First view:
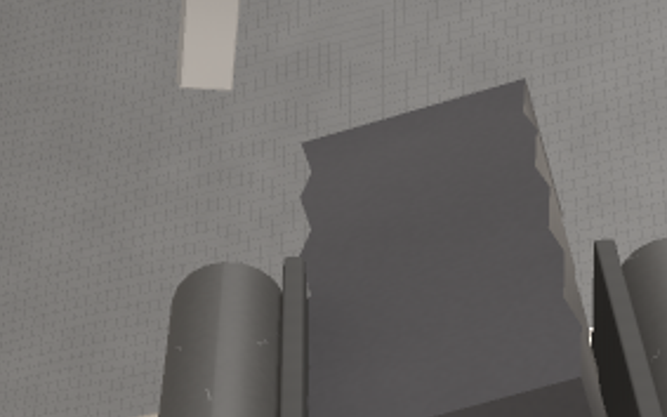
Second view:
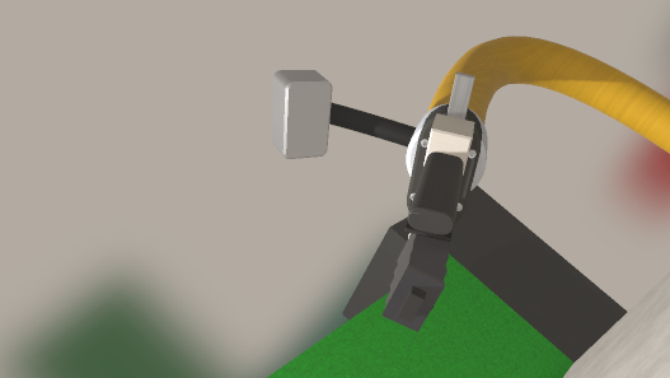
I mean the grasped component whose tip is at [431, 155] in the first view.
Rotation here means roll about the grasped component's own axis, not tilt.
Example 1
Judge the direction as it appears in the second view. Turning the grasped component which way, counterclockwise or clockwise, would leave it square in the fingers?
Counterclockwise
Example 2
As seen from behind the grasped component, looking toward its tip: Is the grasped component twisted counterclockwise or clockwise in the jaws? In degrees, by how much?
14° counterclockwise
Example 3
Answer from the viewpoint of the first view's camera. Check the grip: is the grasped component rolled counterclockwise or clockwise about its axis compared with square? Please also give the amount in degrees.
14° counterclockwise
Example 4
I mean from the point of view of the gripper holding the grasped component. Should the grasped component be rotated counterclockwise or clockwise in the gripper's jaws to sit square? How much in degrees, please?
14° clockwise
